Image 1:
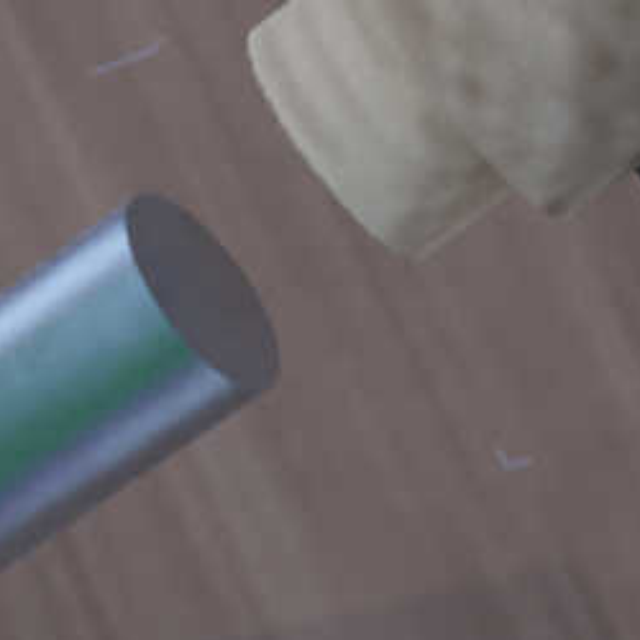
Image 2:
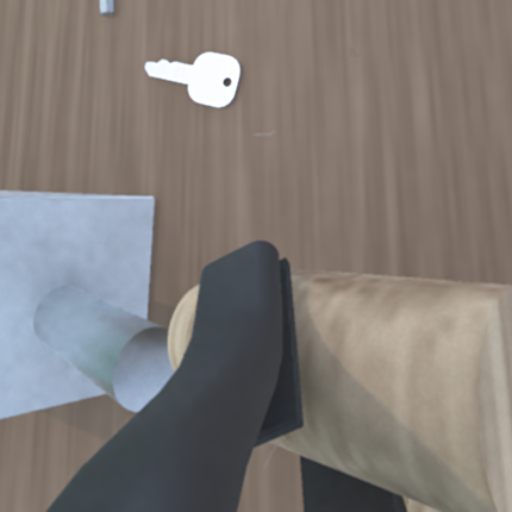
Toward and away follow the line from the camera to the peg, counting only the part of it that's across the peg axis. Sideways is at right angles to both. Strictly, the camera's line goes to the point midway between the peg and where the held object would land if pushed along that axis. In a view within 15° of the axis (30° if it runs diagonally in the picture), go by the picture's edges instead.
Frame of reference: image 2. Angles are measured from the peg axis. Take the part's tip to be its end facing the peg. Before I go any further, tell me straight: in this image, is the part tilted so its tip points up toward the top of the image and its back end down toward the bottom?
No
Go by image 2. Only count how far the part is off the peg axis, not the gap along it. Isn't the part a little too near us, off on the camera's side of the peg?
No
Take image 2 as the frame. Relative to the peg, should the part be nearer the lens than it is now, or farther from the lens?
Nearer
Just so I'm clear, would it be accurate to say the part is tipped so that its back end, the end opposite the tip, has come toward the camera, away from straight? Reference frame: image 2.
No
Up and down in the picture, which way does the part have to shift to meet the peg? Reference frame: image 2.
Down
